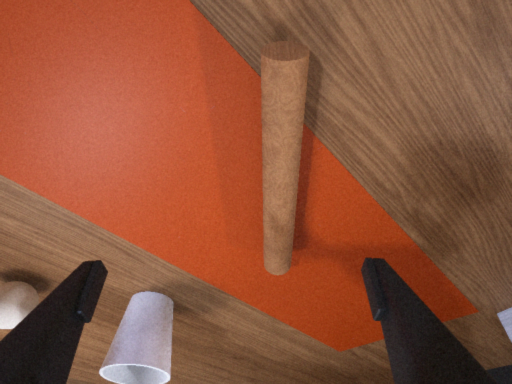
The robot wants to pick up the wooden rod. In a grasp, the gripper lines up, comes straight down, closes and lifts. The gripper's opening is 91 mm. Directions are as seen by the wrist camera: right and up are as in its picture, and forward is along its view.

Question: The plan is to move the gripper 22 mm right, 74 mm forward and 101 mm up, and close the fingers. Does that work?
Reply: Yes.

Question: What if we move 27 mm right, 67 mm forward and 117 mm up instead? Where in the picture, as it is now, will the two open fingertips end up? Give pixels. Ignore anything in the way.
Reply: (208, 28) and (373, 25)

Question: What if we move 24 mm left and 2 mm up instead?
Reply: (36, 260) and (292, 258)

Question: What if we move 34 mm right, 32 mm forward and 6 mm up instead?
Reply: (212, 237) and (416, 235)

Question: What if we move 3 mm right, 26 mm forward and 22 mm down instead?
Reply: (138, 303) and (350, 301)

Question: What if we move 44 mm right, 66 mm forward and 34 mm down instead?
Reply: (239, 300) and (405, 299)

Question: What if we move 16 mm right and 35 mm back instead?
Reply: (109, 295) and (472, 292)

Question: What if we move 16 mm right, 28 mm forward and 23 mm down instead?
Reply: (171, 304) and (379, 303)

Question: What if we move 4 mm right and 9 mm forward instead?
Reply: (125, 260) and (366, 258)
